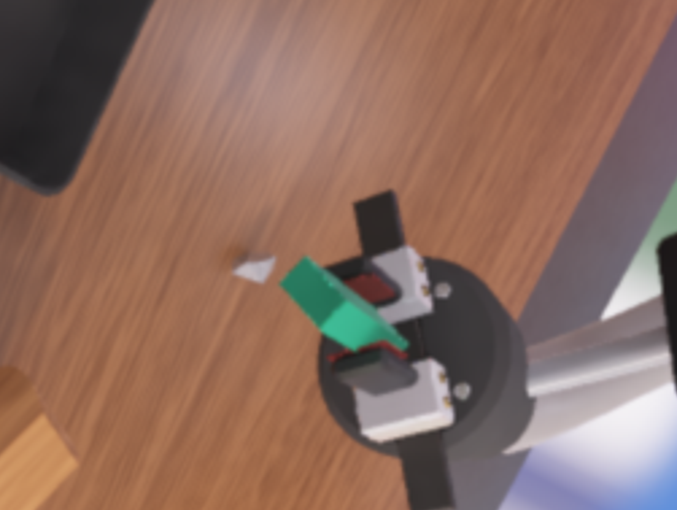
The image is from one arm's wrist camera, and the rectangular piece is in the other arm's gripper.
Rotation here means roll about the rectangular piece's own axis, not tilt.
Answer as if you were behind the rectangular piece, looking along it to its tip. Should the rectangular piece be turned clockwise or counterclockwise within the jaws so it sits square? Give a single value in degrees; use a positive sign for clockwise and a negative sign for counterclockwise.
-31
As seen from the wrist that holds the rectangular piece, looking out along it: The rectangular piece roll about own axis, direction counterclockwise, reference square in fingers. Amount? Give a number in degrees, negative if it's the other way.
-31
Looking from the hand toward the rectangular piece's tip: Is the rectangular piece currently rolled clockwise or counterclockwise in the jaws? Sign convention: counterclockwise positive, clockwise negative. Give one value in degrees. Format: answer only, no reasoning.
-31
